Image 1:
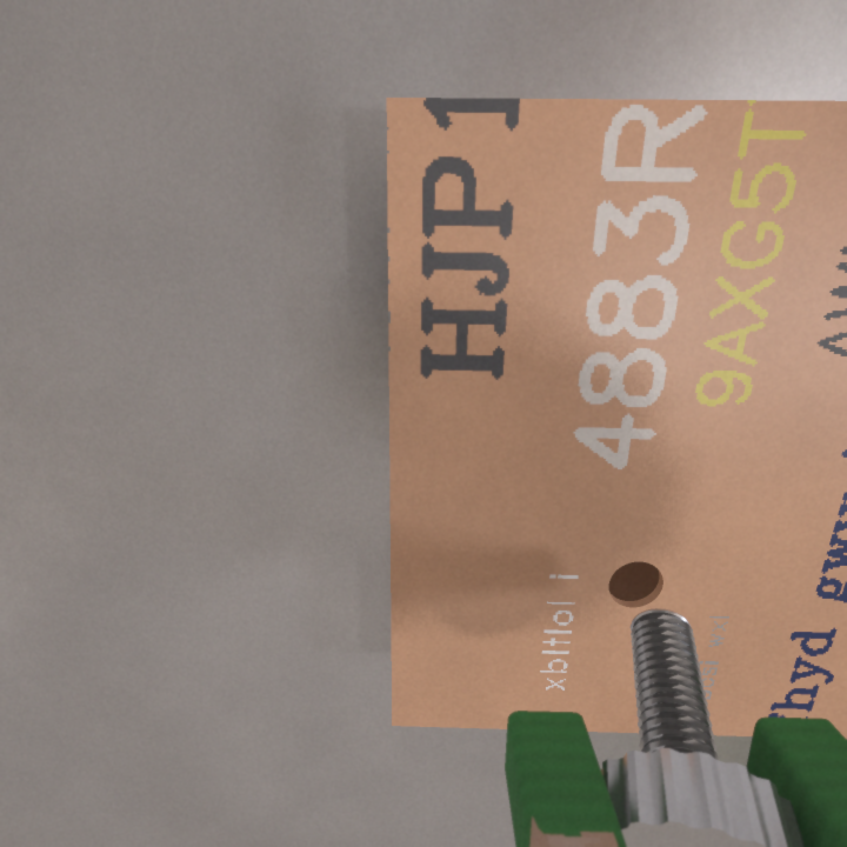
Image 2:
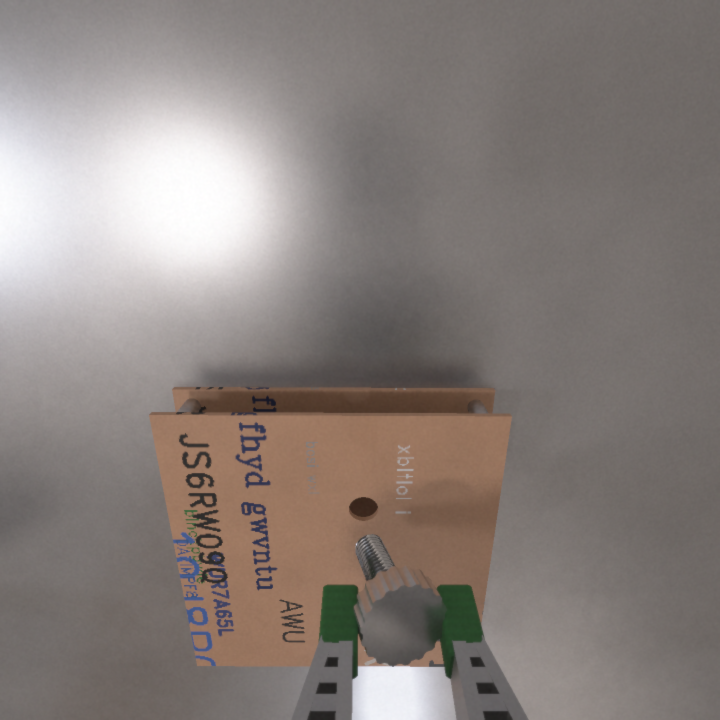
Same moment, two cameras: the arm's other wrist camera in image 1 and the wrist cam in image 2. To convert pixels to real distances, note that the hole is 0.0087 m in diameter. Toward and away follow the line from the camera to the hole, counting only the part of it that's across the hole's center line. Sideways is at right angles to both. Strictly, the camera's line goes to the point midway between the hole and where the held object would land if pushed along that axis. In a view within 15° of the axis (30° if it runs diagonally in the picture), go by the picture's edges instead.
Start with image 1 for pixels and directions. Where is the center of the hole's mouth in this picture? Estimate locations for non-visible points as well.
(635, 584)

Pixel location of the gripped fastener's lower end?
(660, 627)

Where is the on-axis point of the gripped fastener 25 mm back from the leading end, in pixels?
(688, 830)

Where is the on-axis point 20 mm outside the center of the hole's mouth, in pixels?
(692, 680)

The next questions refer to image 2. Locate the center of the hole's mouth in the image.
(363, 509)

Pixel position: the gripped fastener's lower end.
(368, 546)

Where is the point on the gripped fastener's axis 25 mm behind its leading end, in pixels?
(398, 611)

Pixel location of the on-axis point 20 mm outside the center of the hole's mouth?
(364, 562)

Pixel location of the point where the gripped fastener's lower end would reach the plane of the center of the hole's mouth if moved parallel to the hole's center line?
(367, 514)

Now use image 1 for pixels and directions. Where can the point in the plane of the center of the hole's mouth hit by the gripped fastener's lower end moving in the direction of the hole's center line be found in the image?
(629, 574)

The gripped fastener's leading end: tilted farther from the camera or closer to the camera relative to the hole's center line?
Closer

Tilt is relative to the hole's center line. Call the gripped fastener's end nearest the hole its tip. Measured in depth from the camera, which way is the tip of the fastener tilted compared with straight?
Toward the camera

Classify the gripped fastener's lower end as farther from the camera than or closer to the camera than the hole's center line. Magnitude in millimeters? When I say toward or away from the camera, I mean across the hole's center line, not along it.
Closer, 2.4 mm

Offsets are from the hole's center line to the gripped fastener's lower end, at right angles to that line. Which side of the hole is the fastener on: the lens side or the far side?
the lens side

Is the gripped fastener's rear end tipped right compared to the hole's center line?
No

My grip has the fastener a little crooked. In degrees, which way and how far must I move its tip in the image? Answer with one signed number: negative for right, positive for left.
17.9°
